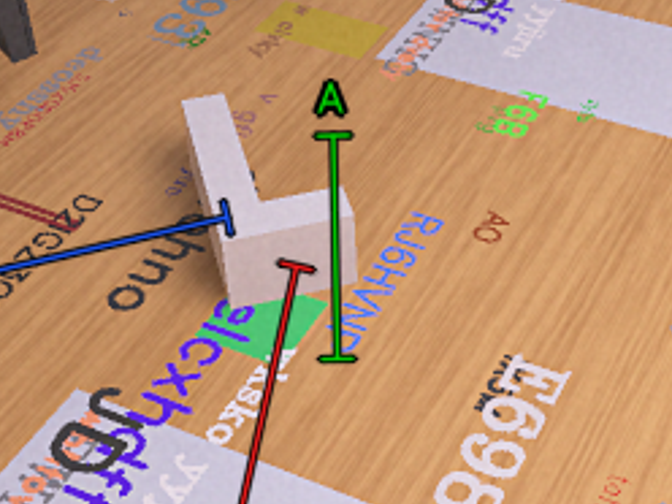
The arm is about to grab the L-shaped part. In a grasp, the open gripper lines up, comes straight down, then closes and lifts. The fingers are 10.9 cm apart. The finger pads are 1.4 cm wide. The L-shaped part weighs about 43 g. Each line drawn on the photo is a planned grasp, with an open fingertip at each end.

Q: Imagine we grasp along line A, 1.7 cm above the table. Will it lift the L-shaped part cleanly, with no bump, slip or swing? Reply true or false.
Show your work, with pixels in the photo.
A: Open fingertips: (333, 135) and (337, 358)
Way in: clear.
The fingers overlap it by 1.2 cm from their tips.
Width at the pads: 1.6 cm
Once gripped, the pads press on it head-on.
Weight: about 43 g
Center of mass: (247, 208), 3.5 cm horizontally from the middle of where it's gripped
The pads can hold that.
Answer: true
